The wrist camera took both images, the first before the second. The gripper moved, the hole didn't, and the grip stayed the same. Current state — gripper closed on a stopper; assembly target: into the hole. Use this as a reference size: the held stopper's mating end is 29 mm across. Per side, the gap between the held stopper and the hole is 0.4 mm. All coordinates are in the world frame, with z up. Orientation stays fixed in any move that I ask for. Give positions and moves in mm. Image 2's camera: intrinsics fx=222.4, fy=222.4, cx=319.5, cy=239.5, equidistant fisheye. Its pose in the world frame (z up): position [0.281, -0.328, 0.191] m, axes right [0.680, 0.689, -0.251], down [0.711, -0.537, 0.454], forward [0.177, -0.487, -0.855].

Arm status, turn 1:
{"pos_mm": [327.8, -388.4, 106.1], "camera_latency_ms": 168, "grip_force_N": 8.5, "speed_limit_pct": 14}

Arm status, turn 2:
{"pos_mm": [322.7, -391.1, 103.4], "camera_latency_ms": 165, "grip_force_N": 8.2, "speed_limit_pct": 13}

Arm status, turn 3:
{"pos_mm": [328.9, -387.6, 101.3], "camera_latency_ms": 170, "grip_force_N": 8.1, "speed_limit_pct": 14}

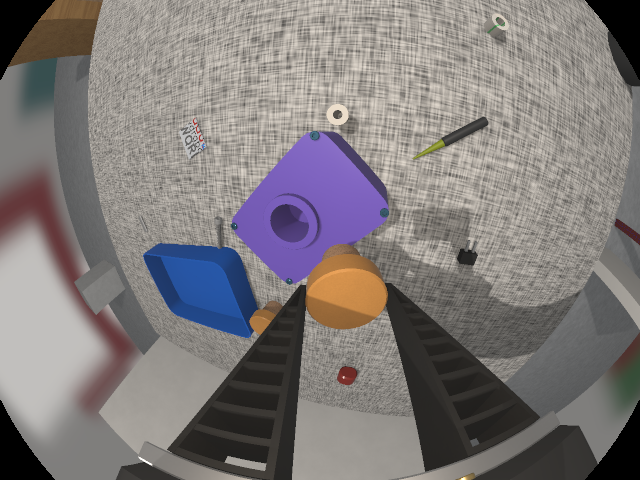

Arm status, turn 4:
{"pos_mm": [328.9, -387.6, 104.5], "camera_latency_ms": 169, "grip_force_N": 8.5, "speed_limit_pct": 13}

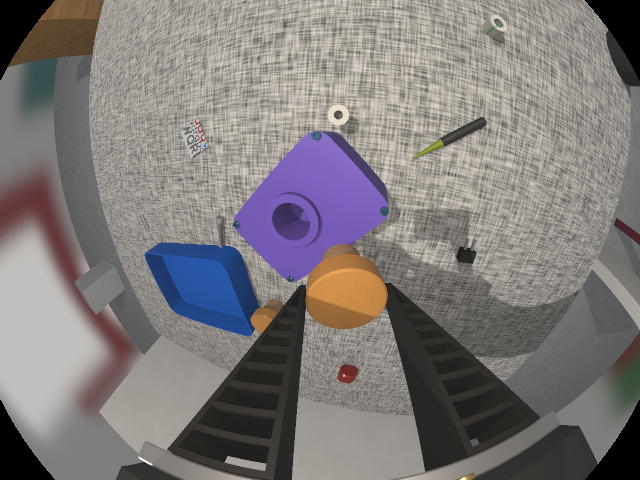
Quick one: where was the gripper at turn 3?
[328.9, -387.6, 101.3]
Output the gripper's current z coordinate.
104.5
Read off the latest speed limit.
13%
